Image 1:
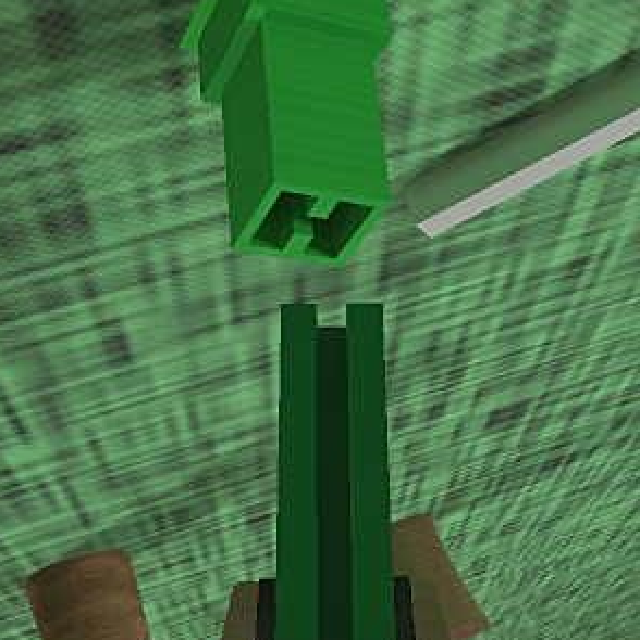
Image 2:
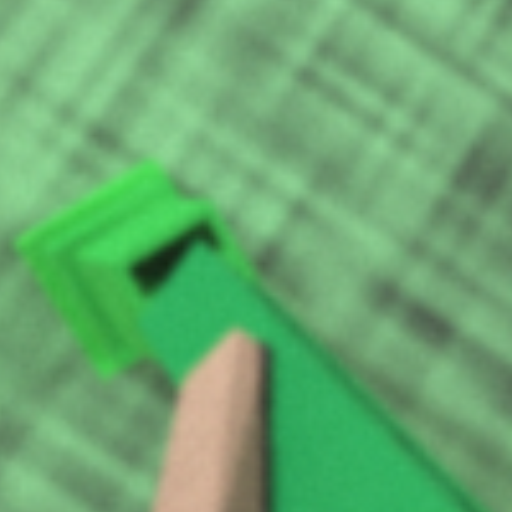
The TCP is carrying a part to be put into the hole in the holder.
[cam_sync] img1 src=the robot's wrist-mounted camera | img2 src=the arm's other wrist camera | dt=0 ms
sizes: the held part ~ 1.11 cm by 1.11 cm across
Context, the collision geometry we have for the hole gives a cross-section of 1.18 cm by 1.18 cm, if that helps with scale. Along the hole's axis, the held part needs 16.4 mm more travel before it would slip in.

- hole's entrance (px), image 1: (310, 226)
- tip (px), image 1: (332, 332)
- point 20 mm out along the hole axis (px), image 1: (324, 374)
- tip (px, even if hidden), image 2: (205, 308)
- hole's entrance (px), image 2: (191, 283)
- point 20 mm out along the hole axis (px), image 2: (239, 293)
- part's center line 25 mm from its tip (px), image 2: (264, 380)
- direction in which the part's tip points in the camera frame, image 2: [-0.28, -0.21, 0.94]
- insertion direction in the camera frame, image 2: [-0.33, -0.01, 0.94]
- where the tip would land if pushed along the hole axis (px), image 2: (169, 298)
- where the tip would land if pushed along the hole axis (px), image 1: (319, 211)
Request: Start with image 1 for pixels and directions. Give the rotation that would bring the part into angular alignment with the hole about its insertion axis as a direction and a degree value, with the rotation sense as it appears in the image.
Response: clockwise 23 deg
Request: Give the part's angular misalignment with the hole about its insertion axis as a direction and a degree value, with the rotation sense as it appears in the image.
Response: anticlockwise 23 deg
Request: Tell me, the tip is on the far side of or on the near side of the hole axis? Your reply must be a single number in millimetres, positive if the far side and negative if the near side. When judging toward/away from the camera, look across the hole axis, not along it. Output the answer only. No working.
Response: -3
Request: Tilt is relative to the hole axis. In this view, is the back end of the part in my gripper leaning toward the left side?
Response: Yes
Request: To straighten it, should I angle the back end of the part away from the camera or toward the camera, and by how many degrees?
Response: Away from the camera, 11 degrees
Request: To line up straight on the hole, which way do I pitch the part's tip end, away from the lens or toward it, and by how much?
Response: Toward the lens, 11°
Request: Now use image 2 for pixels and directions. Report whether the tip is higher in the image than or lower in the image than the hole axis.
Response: lower
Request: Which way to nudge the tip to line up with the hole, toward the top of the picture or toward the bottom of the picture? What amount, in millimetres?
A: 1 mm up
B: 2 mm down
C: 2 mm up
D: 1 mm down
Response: C
